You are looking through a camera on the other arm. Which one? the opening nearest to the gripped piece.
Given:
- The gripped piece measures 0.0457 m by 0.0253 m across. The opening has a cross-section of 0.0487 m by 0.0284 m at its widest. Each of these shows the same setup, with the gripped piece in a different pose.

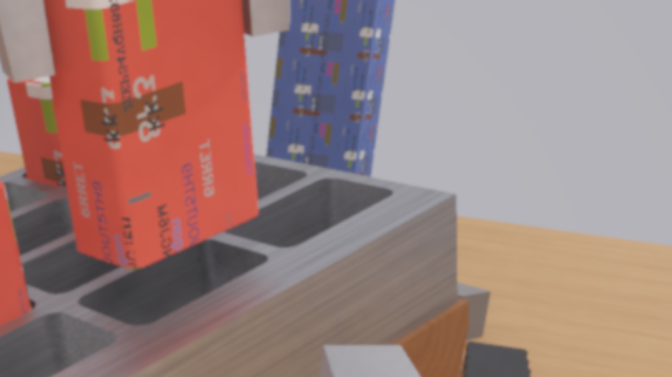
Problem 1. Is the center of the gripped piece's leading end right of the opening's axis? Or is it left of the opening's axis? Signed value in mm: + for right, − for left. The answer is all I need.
0.5

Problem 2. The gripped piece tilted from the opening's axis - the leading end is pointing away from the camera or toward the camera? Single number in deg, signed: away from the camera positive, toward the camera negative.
-1.2

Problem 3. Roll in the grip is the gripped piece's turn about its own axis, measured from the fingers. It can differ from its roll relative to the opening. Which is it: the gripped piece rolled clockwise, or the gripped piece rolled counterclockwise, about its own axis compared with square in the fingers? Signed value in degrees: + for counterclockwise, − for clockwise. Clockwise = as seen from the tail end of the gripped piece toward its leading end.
23.4

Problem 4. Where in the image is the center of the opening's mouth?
(174, 279)

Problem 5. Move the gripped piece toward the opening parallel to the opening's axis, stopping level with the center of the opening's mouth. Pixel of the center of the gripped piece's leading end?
(175, 272)

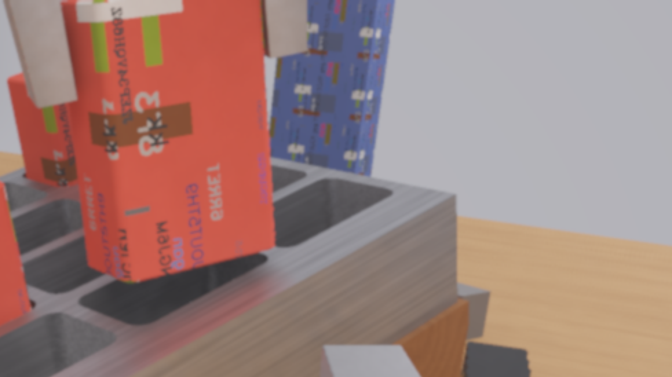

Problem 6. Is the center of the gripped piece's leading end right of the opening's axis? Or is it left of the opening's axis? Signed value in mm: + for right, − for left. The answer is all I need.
2.9

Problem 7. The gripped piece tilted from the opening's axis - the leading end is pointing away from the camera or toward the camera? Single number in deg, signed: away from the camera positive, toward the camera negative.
-8.2

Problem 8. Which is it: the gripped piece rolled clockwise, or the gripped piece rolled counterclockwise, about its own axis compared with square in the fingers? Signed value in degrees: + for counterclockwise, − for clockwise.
15.4

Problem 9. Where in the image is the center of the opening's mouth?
(174, 279)

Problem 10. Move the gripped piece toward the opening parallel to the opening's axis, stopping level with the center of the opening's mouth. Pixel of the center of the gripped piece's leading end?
(184, 273)

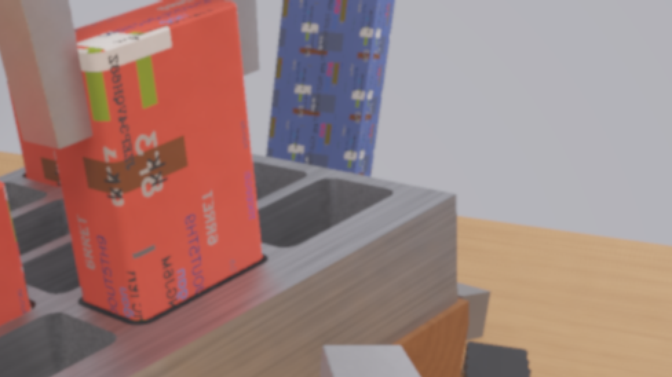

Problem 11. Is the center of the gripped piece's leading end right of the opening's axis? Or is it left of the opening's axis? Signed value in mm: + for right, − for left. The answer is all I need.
0.0

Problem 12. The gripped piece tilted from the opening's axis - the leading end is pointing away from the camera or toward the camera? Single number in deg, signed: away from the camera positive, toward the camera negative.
0.0

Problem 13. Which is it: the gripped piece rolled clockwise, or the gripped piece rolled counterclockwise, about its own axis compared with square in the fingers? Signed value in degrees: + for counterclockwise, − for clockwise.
0.0

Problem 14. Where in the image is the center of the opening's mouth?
(174, 279)

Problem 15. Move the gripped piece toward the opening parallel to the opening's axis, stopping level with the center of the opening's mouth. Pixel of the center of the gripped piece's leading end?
(174, 279)

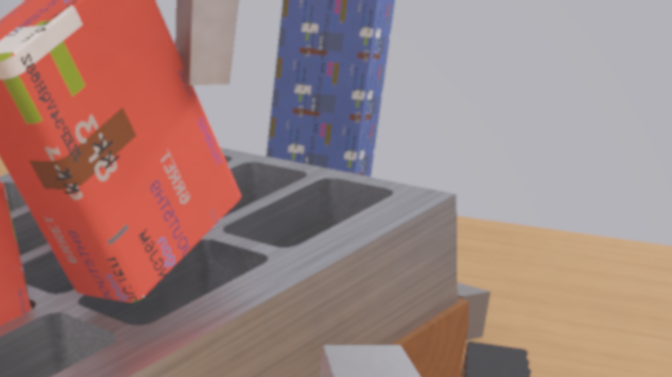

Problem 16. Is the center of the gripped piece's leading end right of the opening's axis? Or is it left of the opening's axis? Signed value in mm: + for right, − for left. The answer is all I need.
-2.4

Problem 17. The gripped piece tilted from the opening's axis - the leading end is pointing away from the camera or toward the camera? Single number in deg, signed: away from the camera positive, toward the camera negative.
6.0

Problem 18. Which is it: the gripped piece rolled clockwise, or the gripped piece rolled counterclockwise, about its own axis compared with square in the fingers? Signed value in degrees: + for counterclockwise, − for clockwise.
32.7

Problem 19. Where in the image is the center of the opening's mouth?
(174, 279)

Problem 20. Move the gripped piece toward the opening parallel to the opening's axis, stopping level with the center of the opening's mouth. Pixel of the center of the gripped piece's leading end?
(165, 283)

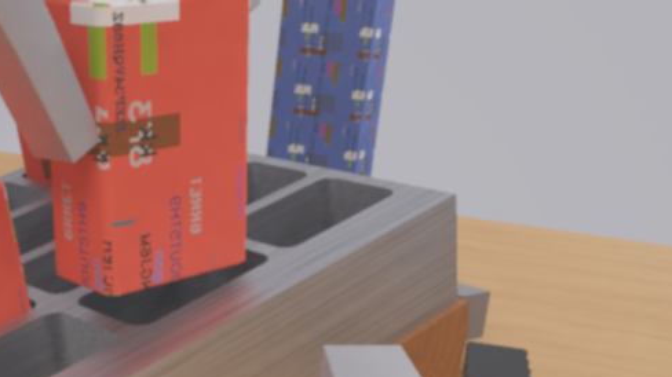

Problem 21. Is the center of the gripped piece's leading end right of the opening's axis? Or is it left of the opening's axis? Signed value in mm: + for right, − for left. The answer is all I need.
-5.2

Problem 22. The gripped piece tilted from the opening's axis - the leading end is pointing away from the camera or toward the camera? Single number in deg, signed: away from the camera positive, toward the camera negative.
-6.0

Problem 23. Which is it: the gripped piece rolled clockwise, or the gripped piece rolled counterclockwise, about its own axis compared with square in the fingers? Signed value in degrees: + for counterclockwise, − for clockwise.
-8.3

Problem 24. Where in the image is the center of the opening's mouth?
(174, 279)

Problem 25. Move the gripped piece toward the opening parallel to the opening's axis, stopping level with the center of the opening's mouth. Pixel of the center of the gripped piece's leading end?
(155, 289)

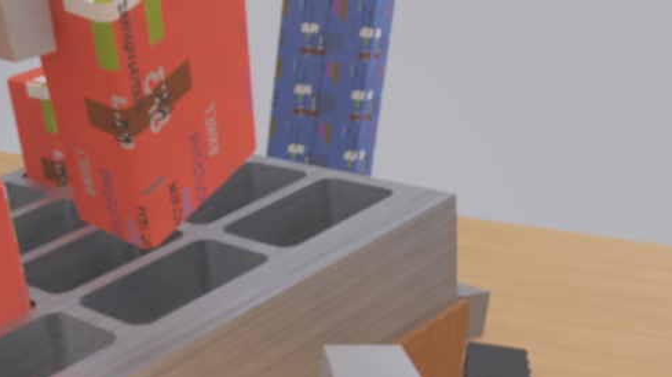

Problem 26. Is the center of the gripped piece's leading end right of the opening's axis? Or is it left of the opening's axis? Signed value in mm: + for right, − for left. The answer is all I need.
2.3

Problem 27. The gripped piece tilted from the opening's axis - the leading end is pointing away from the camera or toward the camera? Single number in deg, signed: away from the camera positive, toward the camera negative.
20.7

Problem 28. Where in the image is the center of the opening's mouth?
(174, 279)

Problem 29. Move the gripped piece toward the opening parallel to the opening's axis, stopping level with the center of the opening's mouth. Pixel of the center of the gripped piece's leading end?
(182, 278)

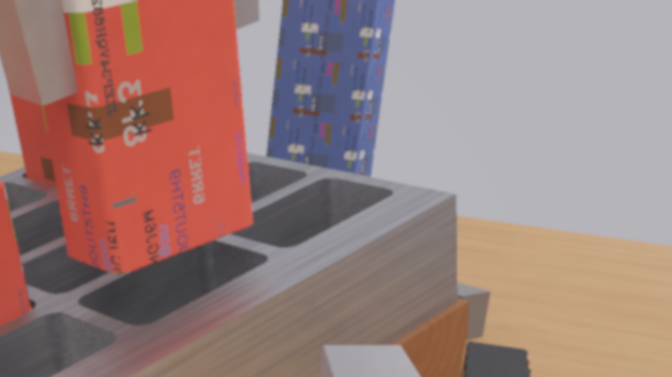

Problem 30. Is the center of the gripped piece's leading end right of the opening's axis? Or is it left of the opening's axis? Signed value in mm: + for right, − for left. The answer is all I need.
-1.8

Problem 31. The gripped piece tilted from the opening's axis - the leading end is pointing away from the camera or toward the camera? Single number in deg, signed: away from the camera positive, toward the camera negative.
-2.9

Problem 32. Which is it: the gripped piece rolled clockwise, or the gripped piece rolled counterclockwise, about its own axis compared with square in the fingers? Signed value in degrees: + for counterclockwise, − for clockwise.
-0.1

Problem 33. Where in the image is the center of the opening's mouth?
(174, 279)

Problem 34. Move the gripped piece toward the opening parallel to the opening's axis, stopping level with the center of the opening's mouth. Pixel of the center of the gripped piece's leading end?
(166, 276)
